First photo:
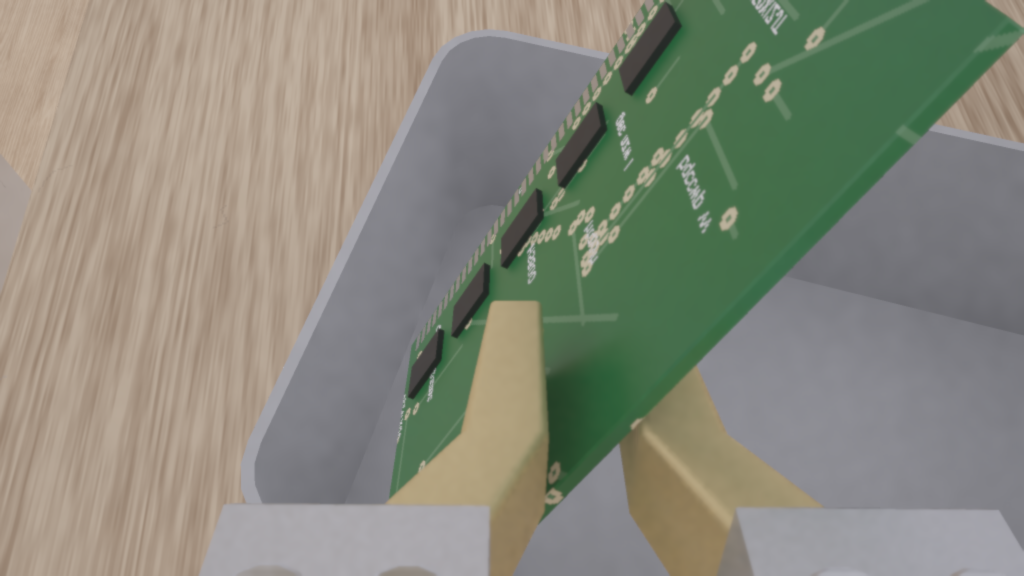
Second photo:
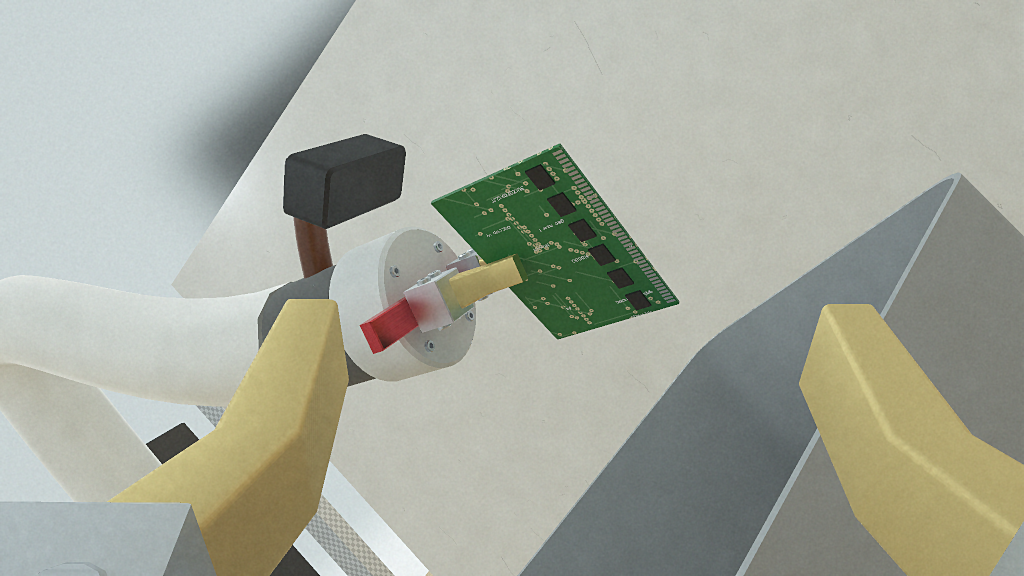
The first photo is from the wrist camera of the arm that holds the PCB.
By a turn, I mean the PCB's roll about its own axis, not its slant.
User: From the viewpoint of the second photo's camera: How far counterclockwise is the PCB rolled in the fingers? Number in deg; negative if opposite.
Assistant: 30

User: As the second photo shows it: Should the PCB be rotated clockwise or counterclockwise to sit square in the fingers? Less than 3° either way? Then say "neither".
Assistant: clockwise
